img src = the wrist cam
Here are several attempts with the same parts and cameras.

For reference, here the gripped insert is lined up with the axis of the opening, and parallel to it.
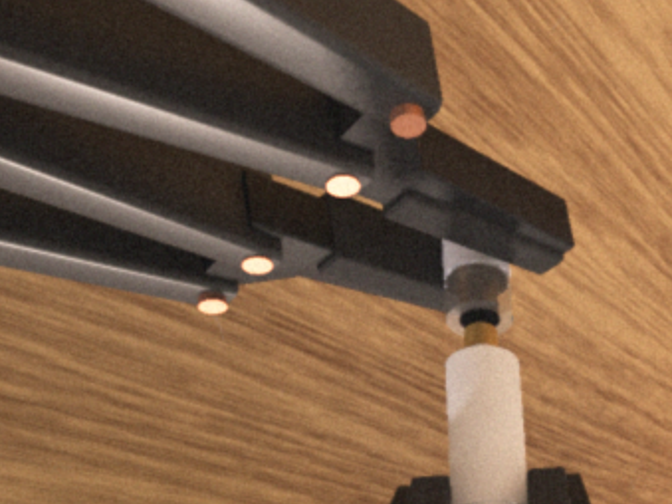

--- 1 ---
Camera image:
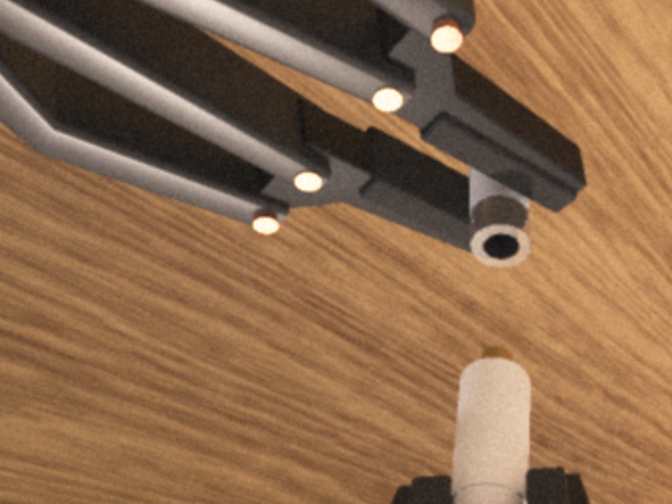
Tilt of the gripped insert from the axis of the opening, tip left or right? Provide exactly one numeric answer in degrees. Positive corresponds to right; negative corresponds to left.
3.6
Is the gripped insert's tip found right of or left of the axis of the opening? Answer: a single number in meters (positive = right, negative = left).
-0.002
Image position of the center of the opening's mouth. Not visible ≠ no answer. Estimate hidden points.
(501, 246)
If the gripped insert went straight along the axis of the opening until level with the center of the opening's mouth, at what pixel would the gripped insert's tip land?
(492, 244)
